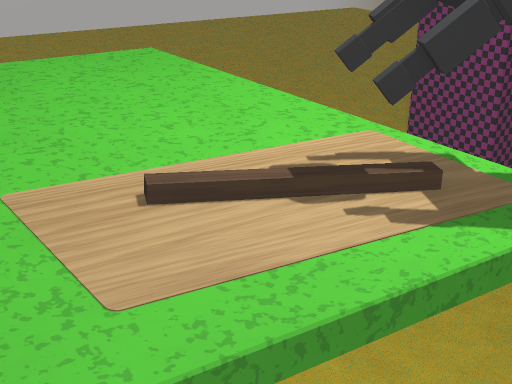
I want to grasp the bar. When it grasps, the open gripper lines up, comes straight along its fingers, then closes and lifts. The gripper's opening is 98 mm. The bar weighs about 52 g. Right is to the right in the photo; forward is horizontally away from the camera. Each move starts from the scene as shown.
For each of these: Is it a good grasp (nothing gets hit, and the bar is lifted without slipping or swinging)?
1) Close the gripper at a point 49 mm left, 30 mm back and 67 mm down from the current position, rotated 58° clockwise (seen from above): No.
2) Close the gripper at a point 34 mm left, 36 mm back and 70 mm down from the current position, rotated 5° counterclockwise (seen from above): Yes.
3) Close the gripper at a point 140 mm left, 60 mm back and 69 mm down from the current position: Yes.
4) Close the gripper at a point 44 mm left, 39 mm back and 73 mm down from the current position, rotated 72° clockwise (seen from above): No.
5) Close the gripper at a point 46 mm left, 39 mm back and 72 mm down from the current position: Yes.
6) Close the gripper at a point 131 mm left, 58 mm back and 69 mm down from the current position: Yes.
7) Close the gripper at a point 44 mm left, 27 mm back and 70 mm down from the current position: Yes.
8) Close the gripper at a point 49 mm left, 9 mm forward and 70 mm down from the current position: No.
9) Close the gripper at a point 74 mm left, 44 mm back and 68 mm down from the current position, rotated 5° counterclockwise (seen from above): Yes.
